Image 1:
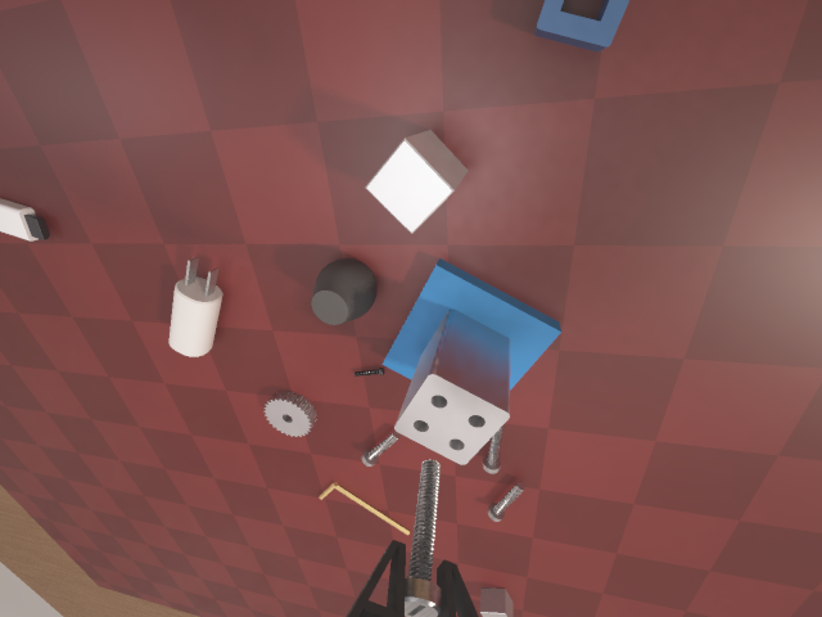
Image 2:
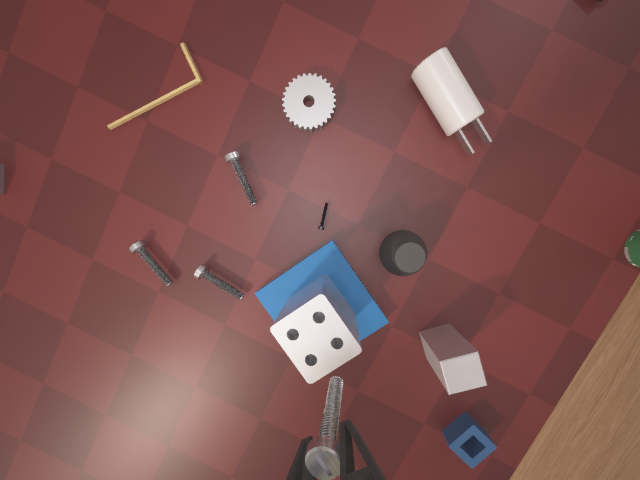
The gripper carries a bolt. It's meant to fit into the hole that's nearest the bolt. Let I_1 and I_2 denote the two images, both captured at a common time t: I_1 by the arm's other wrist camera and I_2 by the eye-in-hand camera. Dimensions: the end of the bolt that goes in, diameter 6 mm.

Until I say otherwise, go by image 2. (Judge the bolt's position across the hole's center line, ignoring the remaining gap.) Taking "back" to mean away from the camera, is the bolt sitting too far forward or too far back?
too far back
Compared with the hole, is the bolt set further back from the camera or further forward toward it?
Further back
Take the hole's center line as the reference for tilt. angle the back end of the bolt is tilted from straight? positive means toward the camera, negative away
-4°
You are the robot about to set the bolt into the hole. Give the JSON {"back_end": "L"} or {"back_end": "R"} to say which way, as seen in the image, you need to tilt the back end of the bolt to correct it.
{"back_end": "R"}
